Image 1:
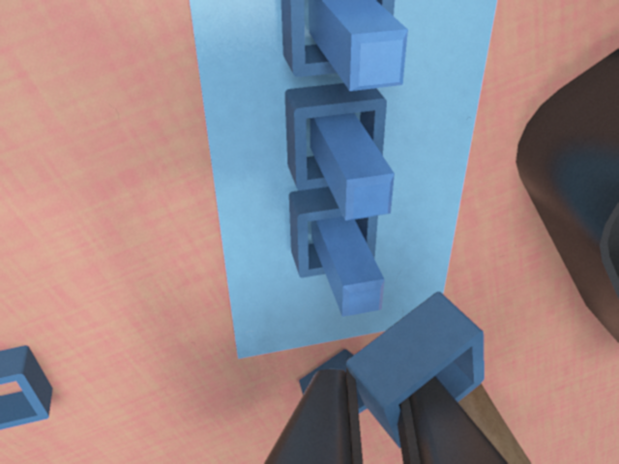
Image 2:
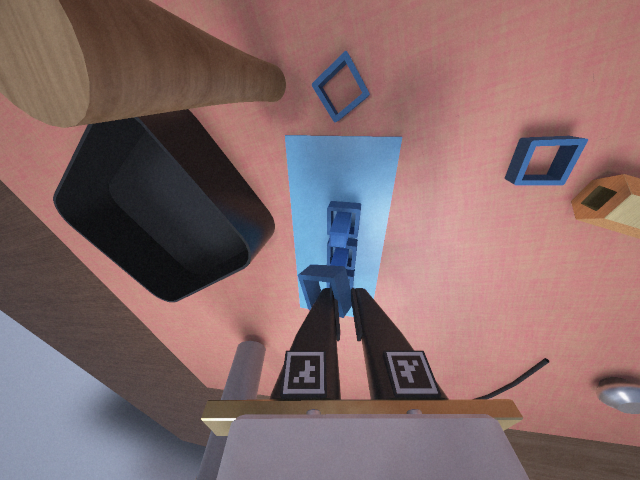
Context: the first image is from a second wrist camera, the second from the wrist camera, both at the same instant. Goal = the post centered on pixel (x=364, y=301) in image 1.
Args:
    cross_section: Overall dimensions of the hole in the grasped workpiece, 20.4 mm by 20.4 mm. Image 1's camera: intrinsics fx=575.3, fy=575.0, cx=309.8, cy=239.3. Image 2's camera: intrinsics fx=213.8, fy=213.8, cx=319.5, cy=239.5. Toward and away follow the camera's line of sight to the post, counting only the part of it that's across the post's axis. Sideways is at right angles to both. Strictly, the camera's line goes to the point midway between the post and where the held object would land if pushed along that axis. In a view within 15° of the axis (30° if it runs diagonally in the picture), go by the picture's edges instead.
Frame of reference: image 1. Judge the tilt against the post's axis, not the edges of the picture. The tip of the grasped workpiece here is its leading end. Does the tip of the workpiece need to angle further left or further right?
Further right

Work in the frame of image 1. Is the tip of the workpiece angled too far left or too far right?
Too far left

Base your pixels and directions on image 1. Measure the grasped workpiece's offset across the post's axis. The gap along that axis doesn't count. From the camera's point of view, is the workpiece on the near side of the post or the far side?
The near side.

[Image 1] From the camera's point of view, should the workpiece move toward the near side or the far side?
Toward the far side.

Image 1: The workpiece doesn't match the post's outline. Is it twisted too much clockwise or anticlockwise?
anticlockwise

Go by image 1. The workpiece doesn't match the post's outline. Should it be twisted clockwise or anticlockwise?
clockwise

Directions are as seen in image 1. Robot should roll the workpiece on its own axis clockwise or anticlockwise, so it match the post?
clockwise

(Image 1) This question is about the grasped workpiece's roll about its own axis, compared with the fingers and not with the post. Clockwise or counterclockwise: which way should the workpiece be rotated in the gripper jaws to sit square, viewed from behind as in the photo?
Clockwise

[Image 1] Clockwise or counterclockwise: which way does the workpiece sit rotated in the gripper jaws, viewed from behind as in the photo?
Counterclockwise

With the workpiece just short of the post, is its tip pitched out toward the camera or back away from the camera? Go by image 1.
Out toward the camera
